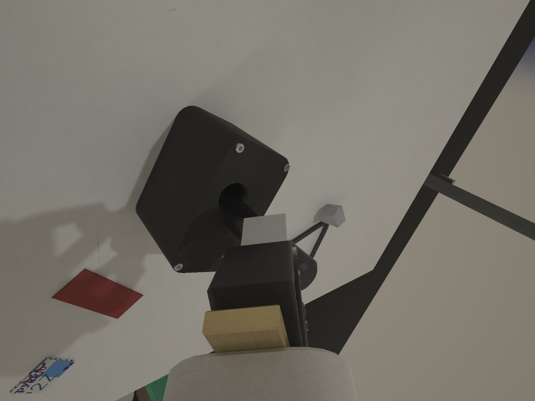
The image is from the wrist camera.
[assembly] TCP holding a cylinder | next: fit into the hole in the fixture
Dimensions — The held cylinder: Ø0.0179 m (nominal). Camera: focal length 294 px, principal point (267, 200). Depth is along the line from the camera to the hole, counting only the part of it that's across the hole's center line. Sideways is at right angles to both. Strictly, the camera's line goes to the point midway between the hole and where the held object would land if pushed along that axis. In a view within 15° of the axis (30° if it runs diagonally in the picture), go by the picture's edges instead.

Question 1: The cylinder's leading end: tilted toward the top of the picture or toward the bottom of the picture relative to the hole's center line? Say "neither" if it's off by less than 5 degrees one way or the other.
neither
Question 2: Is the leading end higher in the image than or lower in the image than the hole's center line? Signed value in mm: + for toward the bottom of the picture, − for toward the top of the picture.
6
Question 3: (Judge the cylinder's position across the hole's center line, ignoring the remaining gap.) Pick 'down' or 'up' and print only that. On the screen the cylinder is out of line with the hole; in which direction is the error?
down
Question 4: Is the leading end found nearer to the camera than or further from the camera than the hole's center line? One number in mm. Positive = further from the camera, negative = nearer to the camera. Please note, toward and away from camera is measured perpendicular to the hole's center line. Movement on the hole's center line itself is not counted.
9
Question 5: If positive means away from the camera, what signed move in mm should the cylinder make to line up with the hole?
-9 mm
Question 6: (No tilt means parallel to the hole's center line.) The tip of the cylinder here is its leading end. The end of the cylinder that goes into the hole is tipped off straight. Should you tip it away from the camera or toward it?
toward
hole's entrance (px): (233, 198)
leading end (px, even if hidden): (235, 214)
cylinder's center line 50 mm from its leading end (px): (290, 264)
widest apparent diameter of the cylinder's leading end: 23 px
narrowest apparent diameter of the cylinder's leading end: 16 px
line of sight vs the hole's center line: 47.8 degrees
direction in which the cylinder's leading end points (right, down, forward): [-0.60, -0.45, 0.66]
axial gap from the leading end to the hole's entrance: 2 mm
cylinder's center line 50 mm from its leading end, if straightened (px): (291, 269)
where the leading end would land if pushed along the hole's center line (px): (233, 212)
